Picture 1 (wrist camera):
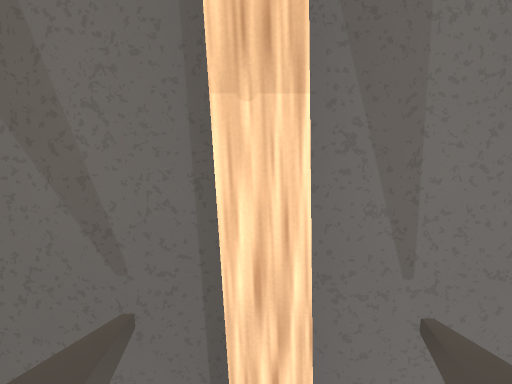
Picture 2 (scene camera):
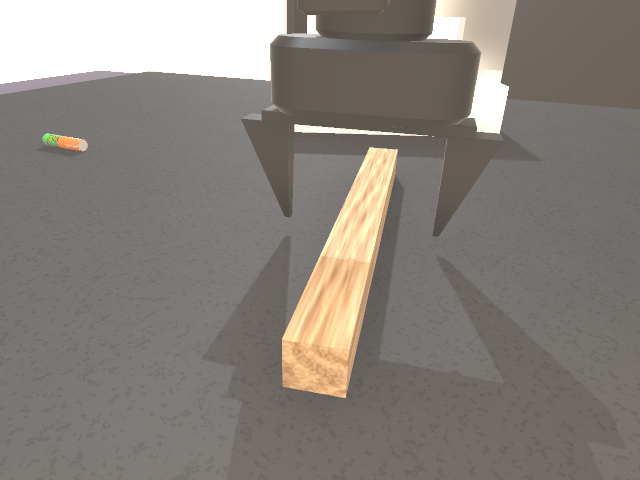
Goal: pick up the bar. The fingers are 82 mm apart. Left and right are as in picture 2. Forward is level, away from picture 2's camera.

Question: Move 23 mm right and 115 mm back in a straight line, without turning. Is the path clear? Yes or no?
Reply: No
